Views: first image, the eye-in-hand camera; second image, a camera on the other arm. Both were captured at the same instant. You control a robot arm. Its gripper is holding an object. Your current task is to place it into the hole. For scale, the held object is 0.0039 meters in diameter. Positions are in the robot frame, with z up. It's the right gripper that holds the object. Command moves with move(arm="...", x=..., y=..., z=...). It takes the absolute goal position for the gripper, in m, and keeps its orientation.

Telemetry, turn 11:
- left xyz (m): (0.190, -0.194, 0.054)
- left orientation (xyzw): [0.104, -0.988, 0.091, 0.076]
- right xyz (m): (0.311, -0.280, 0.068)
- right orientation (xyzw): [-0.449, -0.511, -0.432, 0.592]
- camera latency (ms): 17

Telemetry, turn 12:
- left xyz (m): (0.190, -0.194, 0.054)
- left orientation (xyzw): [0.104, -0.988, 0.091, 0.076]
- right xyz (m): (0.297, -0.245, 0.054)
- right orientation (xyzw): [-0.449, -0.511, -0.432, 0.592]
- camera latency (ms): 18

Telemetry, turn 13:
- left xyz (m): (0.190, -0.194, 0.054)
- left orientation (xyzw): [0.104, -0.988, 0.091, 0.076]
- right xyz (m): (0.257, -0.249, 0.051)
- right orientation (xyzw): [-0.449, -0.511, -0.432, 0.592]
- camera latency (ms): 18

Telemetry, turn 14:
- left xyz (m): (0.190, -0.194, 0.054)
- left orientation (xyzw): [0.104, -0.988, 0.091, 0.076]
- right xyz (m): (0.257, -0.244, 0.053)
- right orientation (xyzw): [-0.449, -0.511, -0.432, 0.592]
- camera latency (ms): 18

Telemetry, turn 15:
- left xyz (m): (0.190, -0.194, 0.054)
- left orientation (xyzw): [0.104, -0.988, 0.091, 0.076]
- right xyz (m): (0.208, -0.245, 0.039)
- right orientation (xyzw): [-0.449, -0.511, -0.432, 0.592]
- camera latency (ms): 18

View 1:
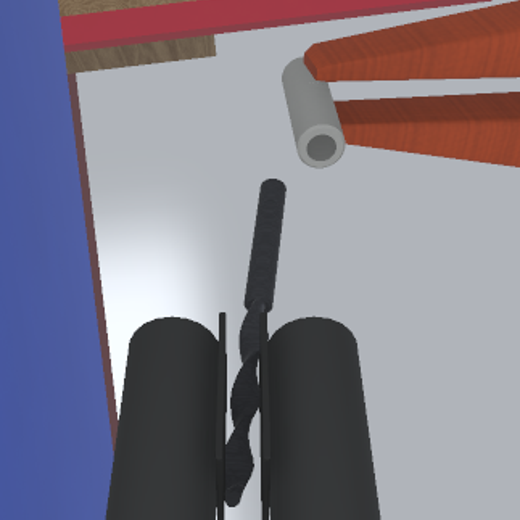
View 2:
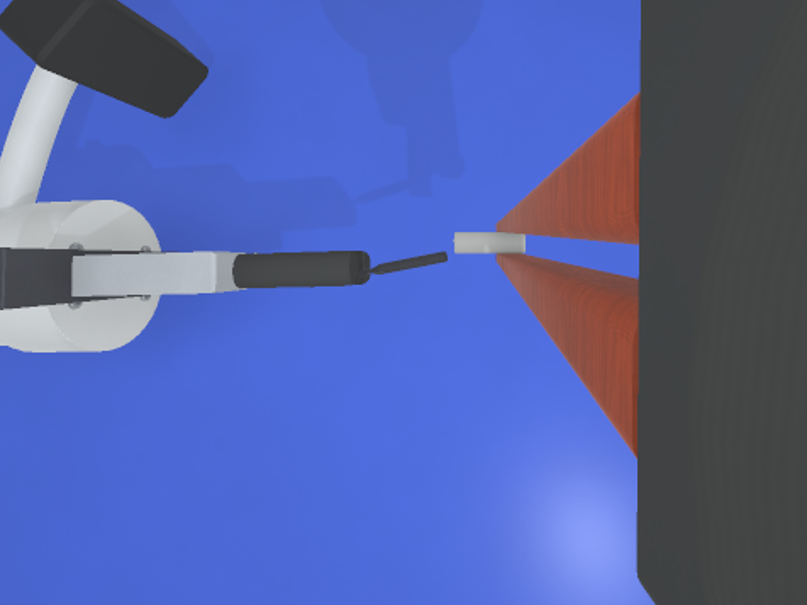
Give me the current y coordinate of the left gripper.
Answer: -0.194
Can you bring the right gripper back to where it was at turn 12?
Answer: move(arm="right", x=0.297, y=-0.245, z=0.054)
